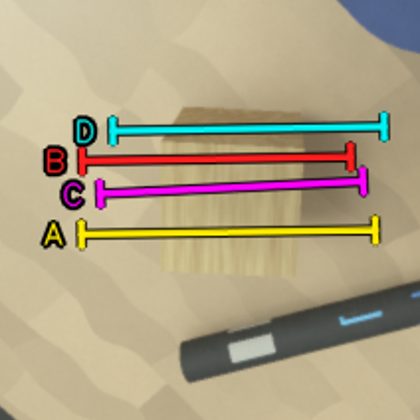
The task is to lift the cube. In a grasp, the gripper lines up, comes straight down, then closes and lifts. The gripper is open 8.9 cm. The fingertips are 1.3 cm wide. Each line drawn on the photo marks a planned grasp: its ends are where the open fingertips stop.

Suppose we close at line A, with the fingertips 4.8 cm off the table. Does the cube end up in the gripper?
No
